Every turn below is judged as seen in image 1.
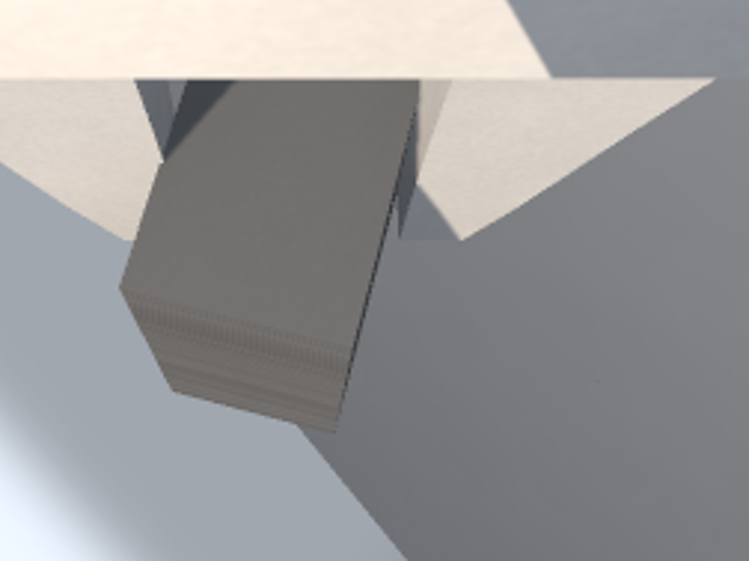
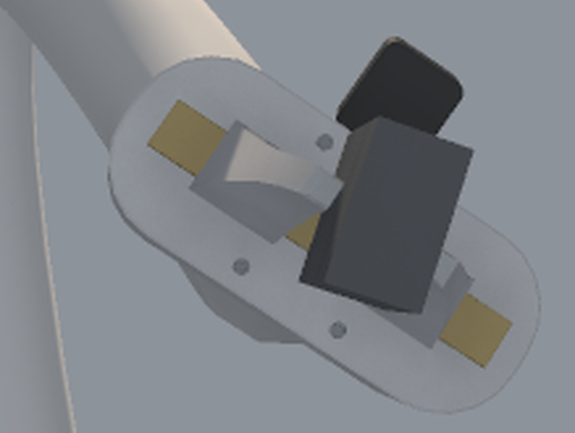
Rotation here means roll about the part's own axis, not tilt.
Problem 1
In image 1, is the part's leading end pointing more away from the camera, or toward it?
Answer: away

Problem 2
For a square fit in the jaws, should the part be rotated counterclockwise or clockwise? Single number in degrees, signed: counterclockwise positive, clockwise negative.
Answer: 15.0

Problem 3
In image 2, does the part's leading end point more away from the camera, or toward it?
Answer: toward
